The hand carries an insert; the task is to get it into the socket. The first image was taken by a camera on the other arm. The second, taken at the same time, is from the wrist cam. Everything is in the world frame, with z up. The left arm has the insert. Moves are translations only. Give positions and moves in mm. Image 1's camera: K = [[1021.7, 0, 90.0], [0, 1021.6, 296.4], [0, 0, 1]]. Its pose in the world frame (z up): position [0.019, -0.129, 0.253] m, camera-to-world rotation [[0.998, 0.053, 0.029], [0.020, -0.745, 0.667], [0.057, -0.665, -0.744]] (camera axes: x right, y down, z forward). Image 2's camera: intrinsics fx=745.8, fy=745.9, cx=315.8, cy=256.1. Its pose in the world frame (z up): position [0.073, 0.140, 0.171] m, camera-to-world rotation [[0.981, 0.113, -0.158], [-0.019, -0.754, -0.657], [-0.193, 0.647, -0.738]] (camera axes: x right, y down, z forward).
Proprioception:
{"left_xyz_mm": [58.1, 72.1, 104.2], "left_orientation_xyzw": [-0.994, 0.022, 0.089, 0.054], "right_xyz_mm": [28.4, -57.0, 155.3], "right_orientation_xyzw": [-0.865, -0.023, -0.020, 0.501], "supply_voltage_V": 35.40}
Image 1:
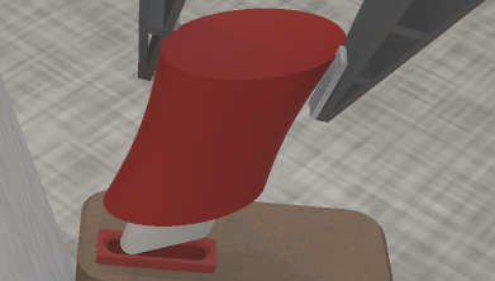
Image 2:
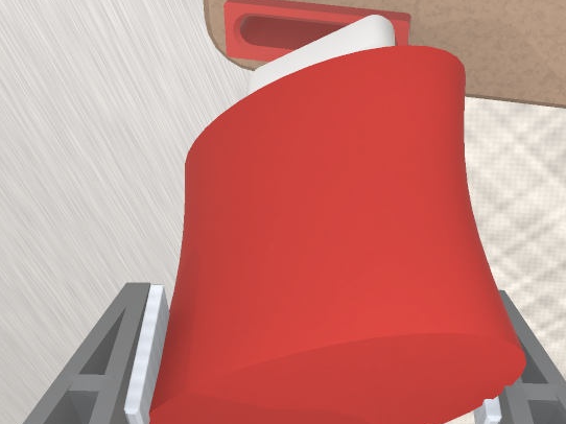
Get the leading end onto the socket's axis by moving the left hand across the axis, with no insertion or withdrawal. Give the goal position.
[56.5, 72.8, 104.2]
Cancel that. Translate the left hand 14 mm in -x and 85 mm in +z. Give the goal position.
[44.1, 72.1, 189.2]
